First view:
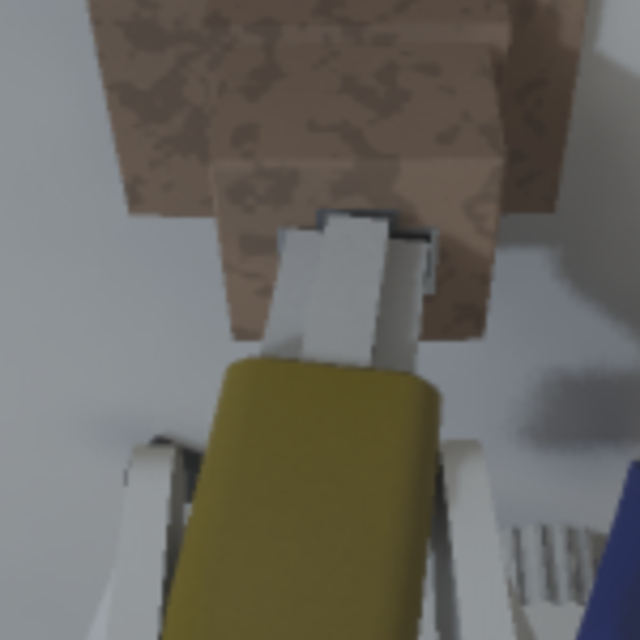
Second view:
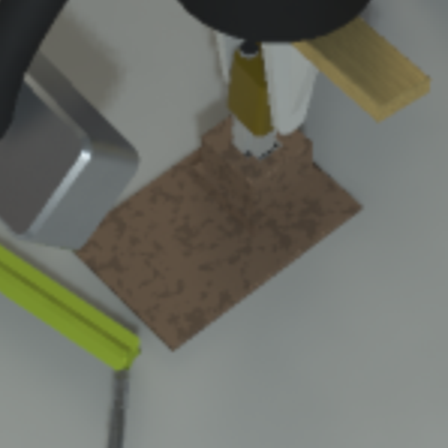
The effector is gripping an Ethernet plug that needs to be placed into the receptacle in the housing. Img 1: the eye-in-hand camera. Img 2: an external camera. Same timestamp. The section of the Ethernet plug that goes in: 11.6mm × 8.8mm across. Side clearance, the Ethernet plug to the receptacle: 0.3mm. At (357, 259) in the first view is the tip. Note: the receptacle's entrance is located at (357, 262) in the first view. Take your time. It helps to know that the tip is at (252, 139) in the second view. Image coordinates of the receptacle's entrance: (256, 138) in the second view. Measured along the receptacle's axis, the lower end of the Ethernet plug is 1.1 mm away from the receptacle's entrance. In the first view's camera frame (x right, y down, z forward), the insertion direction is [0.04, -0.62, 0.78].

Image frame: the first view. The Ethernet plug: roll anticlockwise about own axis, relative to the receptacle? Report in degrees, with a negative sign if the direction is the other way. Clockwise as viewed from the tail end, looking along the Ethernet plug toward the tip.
-2

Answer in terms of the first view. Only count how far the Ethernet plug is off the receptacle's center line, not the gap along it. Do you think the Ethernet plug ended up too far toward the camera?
Yes

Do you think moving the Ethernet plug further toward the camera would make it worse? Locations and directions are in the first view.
Yes

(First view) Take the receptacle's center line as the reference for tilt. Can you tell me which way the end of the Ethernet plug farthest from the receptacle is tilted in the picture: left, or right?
Left

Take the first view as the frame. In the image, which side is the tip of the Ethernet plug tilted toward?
Right

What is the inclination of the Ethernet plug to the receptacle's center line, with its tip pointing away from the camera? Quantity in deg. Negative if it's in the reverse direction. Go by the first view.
-1
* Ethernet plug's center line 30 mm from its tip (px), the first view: (302, 587)
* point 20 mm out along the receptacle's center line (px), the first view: (357, 460)
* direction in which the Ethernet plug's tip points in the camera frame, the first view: [0.16, -0.64, 0.76]
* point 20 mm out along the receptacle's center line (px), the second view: (255, 96)
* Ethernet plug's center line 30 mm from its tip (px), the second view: (261, 82)
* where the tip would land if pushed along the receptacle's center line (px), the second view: (252, 141)
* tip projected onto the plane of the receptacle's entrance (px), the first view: (357, 249)
